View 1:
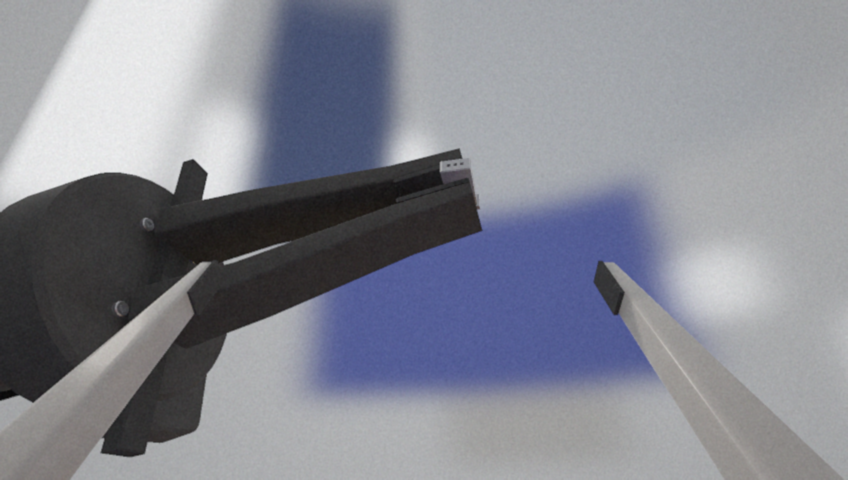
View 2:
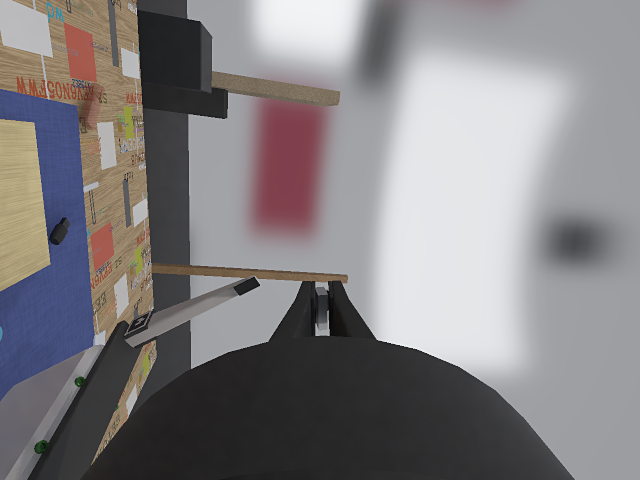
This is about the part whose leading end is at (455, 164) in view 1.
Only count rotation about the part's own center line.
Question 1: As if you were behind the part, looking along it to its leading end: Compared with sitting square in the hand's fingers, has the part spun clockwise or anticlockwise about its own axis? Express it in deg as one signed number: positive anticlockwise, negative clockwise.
10.3
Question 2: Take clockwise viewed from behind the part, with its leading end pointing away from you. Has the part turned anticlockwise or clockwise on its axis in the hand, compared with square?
anticlockwise
